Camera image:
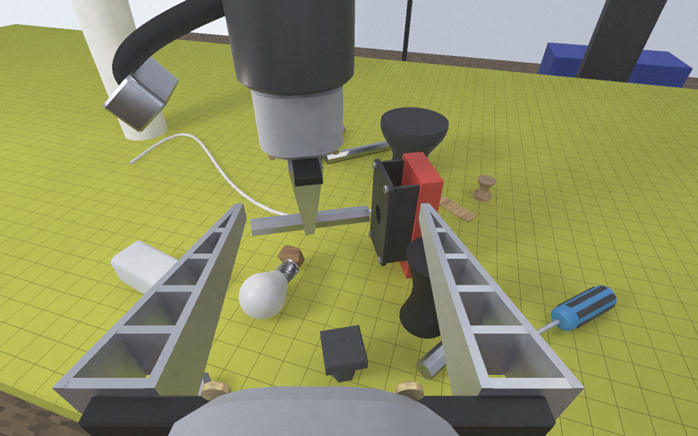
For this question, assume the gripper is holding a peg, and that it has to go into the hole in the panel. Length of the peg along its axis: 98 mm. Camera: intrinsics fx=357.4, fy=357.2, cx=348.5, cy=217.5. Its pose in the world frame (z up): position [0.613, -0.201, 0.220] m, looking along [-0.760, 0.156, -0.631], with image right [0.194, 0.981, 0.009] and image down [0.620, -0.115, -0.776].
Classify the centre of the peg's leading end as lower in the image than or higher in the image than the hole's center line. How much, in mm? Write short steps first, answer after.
Tip at (367, 213), hole at (378, 214)
Gap along the axis ≈ 8.4 mm
Pushed straight in, it lands at (377, 212)
Its miss has a component of 1.9 px up in the image
Scale that way ≈ 1.15 px/mm
Offset = 1.9 / 1.15 = 1.7 mm
=> Higher, 1.7 mm

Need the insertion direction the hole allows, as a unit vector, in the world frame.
[0.00, 1.00, 0.00]

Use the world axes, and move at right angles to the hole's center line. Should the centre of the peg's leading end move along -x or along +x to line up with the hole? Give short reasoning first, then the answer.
Move down in the image ≈ 1.7 mm, along [0.64, 0.00, -0.77]
Move farther from the camera ≈ -3.0 mm, along [-0.77, 0.00, -0.64]
x: 1.7 × 0.64 + -3.0 × -0.77 = 3.4 mm
=> +x

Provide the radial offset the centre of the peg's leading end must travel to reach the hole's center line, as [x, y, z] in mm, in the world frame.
[3.4, 0.0, 0.6]

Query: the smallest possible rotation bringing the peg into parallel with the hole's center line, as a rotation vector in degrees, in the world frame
[0, 0, 0]

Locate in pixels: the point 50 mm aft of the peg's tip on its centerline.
(310, 220)

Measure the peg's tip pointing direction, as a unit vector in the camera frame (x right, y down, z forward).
[0.98, -0.12, 0.16]
